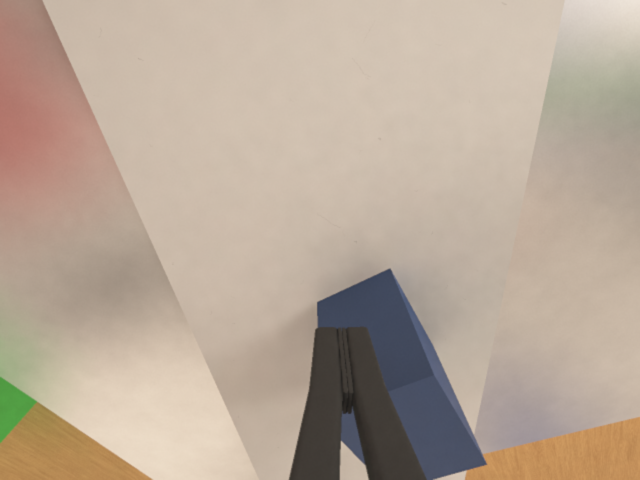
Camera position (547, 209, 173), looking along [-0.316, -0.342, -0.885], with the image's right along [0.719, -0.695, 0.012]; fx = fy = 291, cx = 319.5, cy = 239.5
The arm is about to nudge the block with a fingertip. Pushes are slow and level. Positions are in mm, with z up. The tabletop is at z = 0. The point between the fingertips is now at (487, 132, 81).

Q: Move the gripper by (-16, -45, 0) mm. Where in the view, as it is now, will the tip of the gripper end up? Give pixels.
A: (376, 399)

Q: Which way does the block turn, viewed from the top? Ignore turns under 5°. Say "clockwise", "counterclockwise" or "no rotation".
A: no rotation

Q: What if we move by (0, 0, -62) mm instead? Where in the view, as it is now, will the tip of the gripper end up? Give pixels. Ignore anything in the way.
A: (333, 262)

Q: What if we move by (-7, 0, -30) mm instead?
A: (327, 300)
